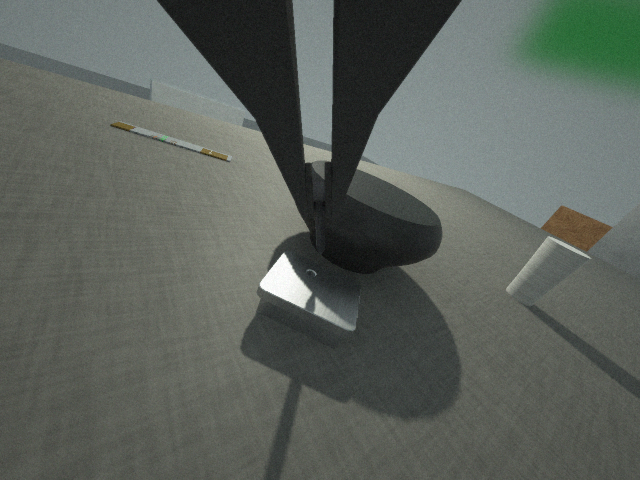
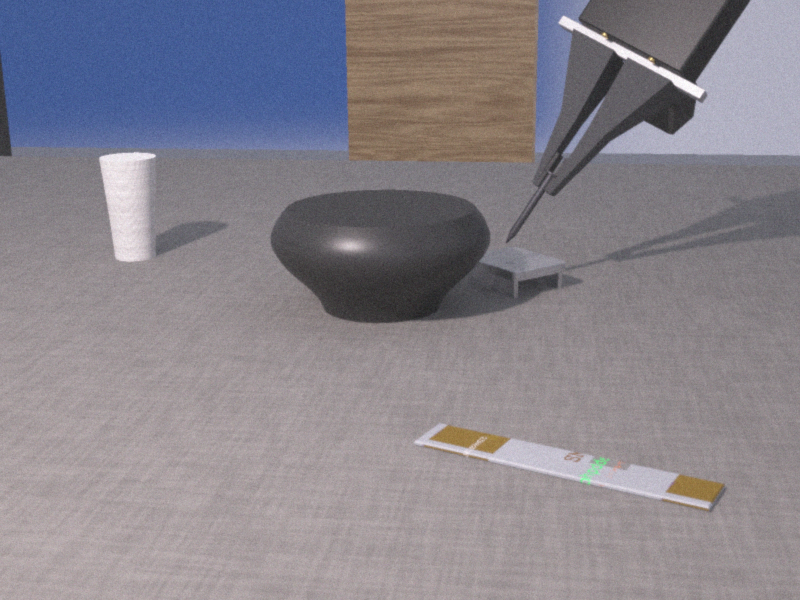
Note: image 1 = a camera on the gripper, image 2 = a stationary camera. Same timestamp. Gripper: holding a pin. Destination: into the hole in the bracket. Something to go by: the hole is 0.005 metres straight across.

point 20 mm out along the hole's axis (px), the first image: (324, 244)
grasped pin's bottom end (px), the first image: (320, 254)
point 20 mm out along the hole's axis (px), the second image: (510, 230)
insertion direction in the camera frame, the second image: [0.01, 0.96, 0.28]
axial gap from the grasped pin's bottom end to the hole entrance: 12.2 mm
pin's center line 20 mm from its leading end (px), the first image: (320, 234)
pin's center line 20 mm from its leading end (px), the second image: (524, 215)
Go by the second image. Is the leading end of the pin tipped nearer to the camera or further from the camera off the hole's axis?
nearer
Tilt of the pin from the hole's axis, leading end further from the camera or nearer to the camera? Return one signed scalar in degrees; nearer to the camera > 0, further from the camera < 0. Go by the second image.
12
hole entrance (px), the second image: (509, 262)
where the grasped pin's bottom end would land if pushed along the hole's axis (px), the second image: (505, 262)
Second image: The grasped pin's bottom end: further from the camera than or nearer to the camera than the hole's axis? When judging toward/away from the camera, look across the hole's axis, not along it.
nearer
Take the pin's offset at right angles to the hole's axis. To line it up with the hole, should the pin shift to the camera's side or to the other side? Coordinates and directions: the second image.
the other side
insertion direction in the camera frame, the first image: [-0.36, 0.82, 0.45]
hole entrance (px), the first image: (311, 272)
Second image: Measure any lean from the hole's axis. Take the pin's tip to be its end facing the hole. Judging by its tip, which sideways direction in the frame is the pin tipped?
Left
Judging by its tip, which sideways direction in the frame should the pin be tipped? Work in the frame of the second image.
Right
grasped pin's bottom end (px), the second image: (506, 243)
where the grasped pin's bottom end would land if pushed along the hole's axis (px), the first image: (313, 271)
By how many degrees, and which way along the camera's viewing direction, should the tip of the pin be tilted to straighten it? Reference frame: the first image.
32° toward the camera
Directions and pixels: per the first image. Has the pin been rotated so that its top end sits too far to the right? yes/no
no
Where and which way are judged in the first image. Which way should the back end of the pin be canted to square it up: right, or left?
It should be canted right.
